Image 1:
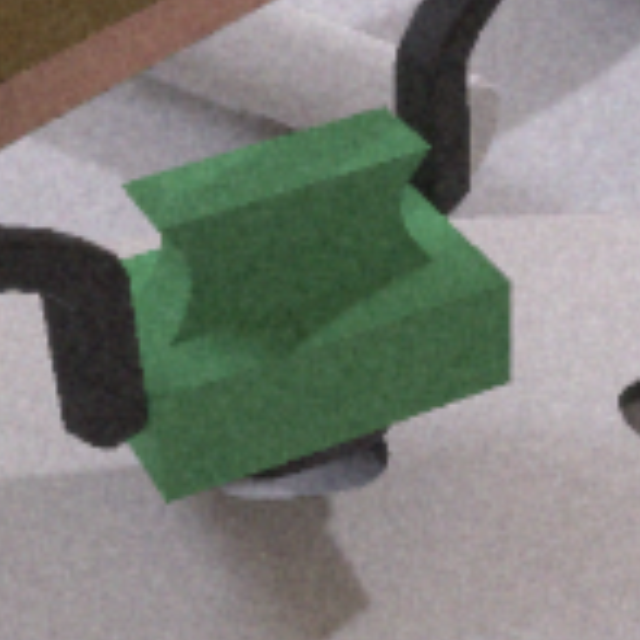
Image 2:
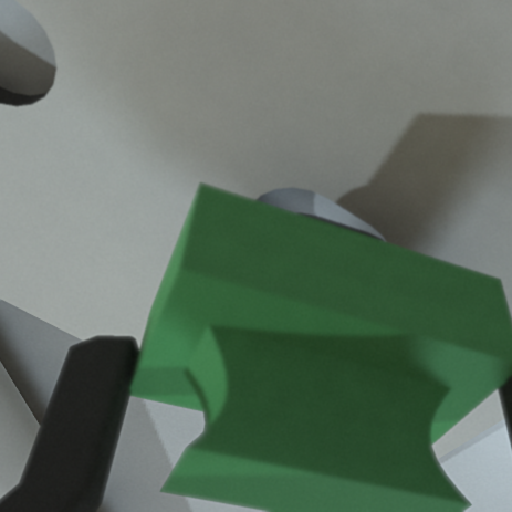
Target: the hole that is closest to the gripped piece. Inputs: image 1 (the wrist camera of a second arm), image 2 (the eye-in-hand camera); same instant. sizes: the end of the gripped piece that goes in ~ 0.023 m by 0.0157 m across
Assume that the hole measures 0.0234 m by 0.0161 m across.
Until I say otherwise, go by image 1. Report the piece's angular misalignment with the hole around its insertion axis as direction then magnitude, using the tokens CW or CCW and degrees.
CCW 9.9

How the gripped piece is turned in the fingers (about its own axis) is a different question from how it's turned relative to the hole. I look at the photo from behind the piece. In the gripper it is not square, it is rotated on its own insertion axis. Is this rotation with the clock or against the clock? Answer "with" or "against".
with

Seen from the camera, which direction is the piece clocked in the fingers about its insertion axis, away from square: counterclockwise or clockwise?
clockwise

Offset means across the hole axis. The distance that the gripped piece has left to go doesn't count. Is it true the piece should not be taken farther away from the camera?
No

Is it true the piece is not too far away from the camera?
Yes

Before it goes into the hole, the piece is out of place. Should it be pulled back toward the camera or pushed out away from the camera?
Pushed out

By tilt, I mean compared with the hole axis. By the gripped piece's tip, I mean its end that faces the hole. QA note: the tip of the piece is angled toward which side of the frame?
Right

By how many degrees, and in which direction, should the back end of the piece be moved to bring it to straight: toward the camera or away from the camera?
2.6°, away from the camera

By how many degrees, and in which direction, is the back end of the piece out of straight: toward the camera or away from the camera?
2.6°, toward the camera

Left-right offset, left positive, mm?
-1 mm
